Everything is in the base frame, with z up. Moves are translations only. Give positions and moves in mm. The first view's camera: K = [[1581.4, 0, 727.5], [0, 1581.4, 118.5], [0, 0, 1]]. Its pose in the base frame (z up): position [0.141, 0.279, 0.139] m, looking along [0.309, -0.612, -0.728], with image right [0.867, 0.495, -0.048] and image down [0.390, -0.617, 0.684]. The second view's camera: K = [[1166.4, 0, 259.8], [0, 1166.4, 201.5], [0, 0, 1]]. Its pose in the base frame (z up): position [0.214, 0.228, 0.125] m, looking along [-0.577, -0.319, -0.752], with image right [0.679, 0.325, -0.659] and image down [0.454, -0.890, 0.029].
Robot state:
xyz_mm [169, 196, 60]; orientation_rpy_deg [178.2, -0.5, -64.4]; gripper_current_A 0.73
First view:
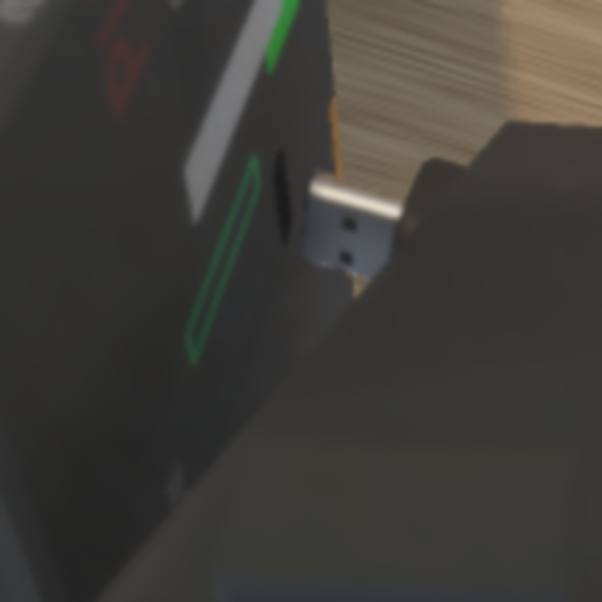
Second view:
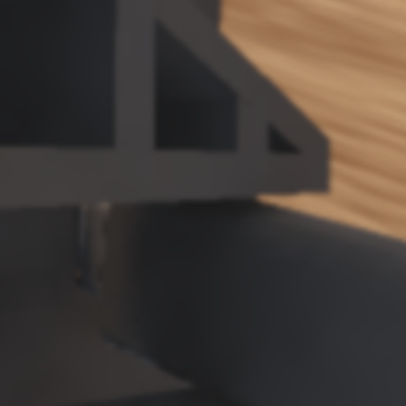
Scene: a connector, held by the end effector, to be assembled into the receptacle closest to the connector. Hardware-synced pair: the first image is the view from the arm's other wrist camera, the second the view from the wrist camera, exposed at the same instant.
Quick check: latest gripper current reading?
0.73 A
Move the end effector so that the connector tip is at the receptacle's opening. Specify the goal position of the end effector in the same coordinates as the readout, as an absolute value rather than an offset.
[167, 195, 59]
